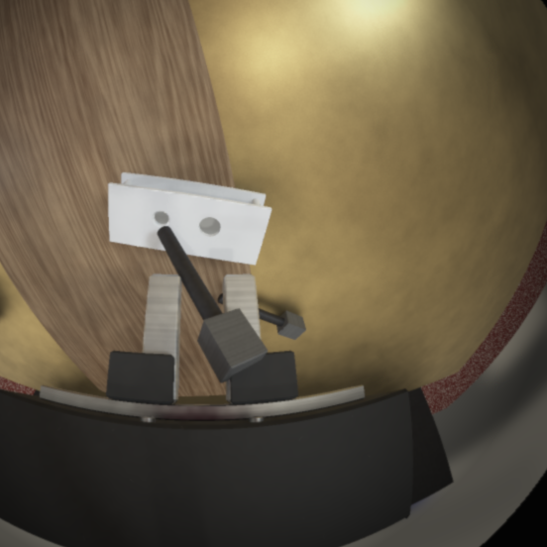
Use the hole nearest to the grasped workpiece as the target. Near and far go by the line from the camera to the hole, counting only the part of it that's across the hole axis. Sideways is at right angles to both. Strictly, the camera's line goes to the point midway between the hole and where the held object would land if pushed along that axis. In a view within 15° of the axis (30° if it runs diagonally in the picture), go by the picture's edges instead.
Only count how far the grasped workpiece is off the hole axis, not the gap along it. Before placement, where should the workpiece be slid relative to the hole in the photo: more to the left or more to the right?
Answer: It should be slid more to the left.
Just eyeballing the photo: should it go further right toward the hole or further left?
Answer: It should go further left.
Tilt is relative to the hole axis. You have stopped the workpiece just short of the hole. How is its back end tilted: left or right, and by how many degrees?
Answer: Right, 32°
